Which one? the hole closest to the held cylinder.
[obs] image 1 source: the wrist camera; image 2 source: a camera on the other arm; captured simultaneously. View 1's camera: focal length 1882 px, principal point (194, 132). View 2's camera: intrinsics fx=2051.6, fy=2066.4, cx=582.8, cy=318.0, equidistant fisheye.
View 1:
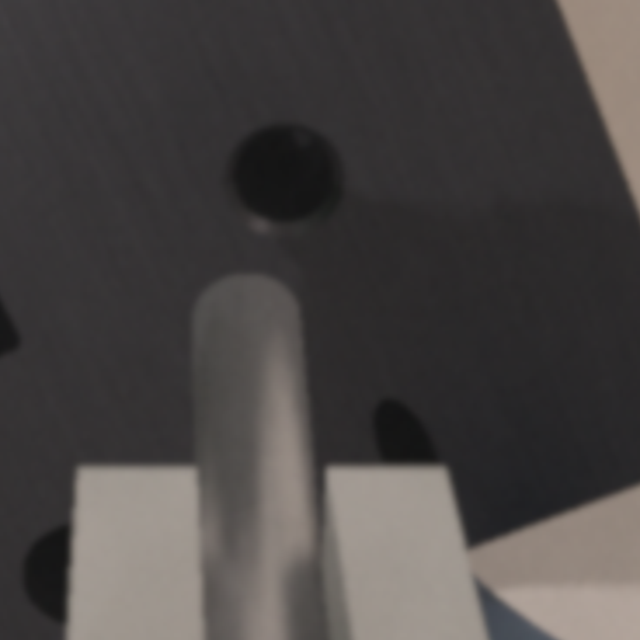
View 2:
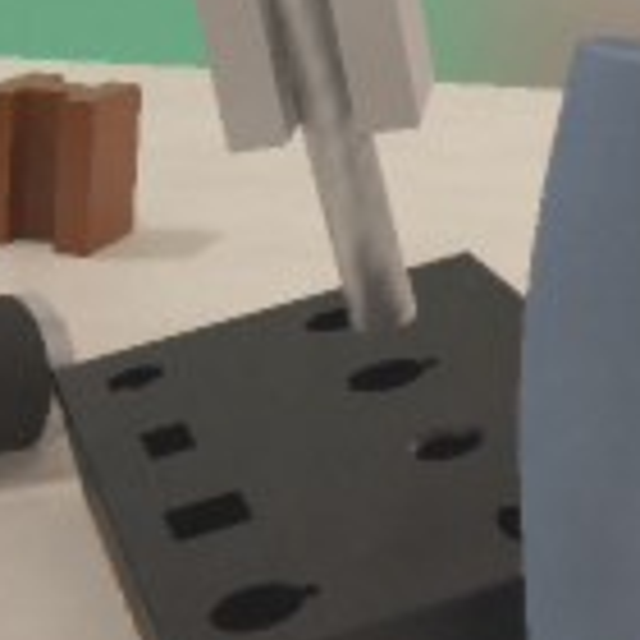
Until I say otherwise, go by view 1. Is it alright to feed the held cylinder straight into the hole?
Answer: No. Swing the held cylinder's rear end 11° toward the viewer, pivoting on its tip. Move the held cylinder 5.3 mm to the right and 3.8 mm toward the viewer. Then push it straight in.
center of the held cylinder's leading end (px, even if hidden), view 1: (245, 310)
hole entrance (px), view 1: (284, 180)
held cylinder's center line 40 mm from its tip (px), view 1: (261, 612)
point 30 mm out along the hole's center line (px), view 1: (300, 297)
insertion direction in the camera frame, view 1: [-0.01, -0.34, 0.94]
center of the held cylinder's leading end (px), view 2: (385, 322)
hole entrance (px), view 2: (446, 442)
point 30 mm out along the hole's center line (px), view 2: (411, 268)
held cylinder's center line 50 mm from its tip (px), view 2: (312, 32)
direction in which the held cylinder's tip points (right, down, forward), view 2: [0.17, 0.84, 0.52]
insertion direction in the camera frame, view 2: [0.16, 0.92, 0.35]
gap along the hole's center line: 23.4 mm
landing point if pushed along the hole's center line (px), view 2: (414, 458)
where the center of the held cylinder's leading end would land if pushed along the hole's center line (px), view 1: (239, 218)
